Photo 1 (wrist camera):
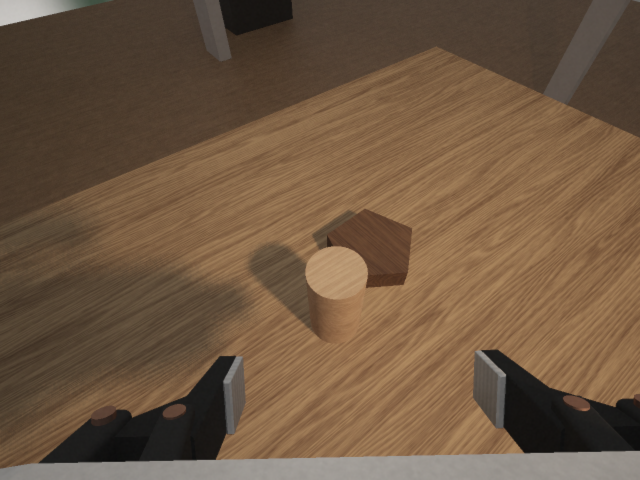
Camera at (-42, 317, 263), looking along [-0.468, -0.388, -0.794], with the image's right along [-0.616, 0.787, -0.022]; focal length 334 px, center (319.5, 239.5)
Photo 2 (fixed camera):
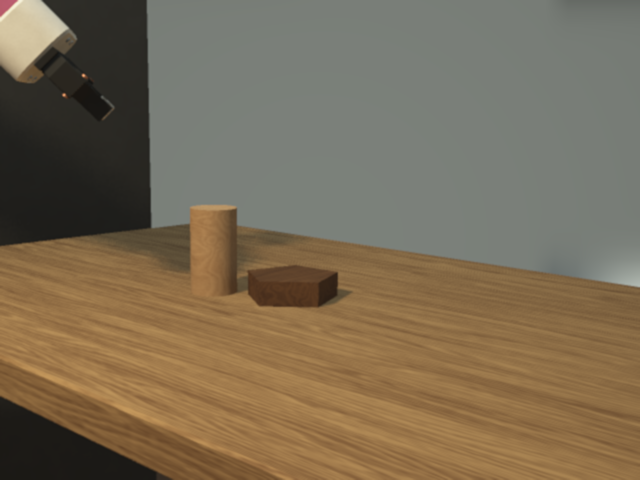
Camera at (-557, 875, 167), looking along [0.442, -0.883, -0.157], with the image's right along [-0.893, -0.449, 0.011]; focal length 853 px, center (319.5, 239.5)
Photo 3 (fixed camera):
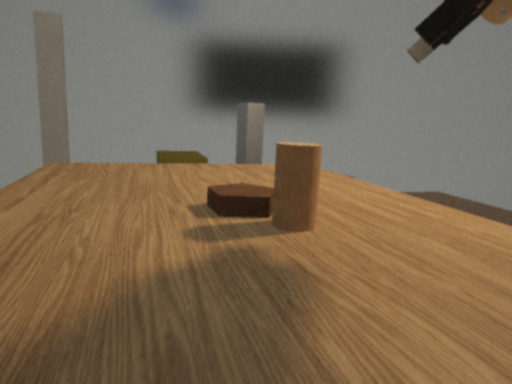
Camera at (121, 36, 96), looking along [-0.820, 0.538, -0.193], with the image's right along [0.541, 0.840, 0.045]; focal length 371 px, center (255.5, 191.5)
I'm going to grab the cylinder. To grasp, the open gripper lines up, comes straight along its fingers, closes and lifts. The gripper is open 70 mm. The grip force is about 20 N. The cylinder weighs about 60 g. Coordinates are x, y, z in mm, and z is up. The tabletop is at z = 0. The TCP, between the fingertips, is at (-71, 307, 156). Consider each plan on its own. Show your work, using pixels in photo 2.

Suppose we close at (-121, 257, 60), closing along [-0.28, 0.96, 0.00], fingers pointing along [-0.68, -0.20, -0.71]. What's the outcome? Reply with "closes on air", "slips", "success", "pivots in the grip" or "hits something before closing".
Open fingertips: (178, 229) and (204, 219)
Their height above the table: 60 mm
Way in: clear.
The fingers overlap it by 10 mm from their tips.
They meet a corner or a slope.
That's too steep for friction to hold.
Answer: slips

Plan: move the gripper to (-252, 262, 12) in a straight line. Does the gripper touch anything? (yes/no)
Path of the gripper's tip: (107, 114) to (322, 294)
Height above the table: 156 mm to 12 mm
After 124 mm, a finger hits the cylinder at (208, 208).
Answer: yes

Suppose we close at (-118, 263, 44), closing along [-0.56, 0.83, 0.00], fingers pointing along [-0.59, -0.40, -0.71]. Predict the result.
Open fingertips: (187, 237) and (185, 249)
Their height above the table: 44 mm
Way in: clear.
The fingers overlap it by 3 mm from their tips.
They meet a corner or a slope.
That's too steep for friction to hold.
Answer: It slips out as the fingers close.

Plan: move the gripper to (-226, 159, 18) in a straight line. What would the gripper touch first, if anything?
Path of the gripper's tip: (107, 114) to (346, 264)
Height above the table: 156 mm to 18 mm
After 197 mm, the body of the gripper hits the cylinder at (223, 205).
Answer: The cylinder

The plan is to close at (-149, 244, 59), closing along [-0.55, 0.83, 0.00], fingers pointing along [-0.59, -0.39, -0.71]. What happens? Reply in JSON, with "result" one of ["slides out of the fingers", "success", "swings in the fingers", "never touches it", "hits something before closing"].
Open fingertips: (227, 220) and (228, 232)
Their height above the table: 59 mm
Way in: clear.
The fingers overlap it by 31 mm from their tips.
Width at the pads: 40 mm
Once gripped, the pads press on it head-on.
Weight: about 60 g
Center of mass: (213, 249)
The pads can hold that.
Answer: {"result": "success"}
